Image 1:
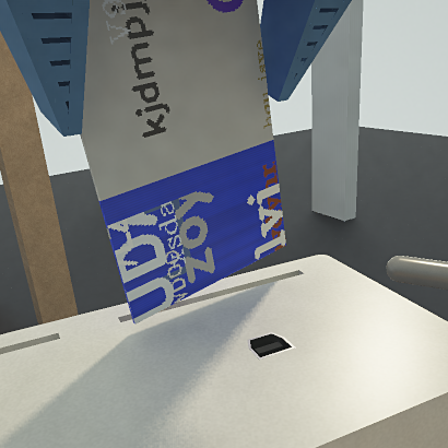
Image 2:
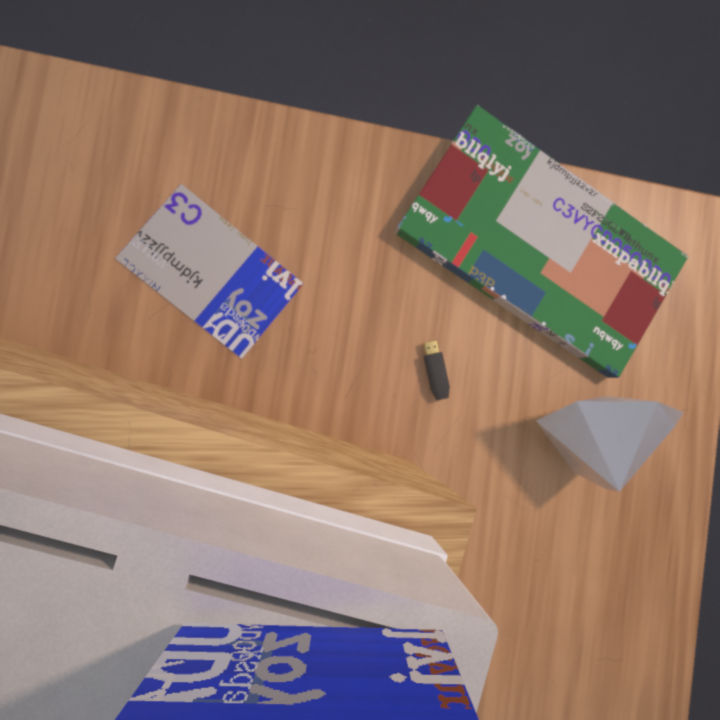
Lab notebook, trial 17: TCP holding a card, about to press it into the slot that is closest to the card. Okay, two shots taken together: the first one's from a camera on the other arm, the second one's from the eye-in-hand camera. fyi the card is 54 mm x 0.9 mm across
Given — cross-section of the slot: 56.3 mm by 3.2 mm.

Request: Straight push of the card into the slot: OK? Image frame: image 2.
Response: Not yet. Tilt the card's back end 5.3 degrees right and 2.2 degrees away from the camera, pivoting on its tip. Turn it 14.9 degrees clockwise, as seen from its back end. Then push it straight in.
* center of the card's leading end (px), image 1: (217,280)
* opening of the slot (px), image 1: (217,294)
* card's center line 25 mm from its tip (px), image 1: (201,196)
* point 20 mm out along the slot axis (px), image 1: (211,227)
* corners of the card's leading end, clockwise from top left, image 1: (138,321), (281,246), (283,247), (140,322)
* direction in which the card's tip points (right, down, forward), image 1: [0.15, 0.89, 0.43]
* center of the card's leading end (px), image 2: (314,628)
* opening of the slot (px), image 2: (313,614)
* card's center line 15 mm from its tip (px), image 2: (308,666)
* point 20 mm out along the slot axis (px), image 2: (316,666)
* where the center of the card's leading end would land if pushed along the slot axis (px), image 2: (313,618)
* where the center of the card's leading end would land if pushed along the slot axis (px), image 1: (218,294)
